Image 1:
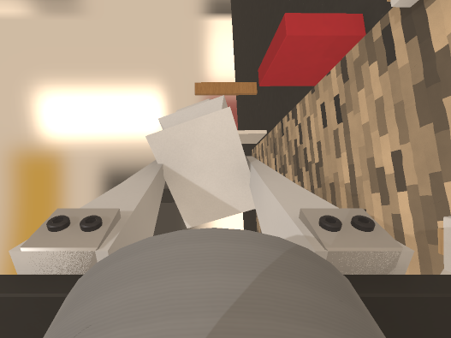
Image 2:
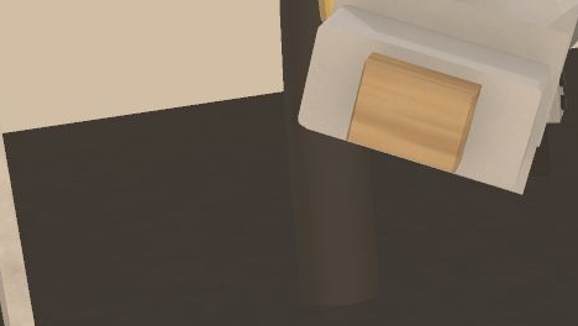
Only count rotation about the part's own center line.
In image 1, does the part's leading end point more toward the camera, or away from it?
Away
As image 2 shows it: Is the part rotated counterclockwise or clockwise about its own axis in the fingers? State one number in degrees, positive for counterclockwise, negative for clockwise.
-19
